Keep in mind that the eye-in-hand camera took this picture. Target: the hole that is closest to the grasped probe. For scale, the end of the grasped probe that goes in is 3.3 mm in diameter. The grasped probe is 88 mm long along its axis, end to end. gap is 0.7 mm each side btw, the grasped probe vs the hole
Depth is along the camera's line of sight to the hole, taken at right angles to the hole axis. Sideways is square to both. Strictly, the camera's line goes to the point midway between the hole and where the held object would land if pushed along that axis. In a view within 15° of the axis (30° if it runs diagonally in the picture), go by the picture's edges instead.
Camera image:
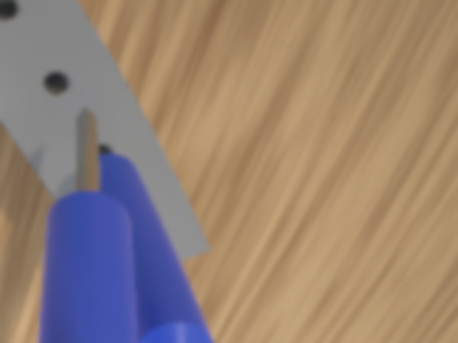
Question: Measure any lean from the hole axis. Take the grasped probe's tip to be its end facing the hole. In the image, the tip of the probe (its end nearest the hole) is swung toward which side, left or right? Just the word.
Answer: right
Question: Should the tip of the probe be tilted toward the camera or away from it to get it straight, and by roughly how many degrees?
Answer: Away from the camera, 6°
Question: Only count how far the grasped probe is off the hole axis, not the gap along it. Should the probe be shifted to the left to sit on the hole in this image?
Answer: Yes
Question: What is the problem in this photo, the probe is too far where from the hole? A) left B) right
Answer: B
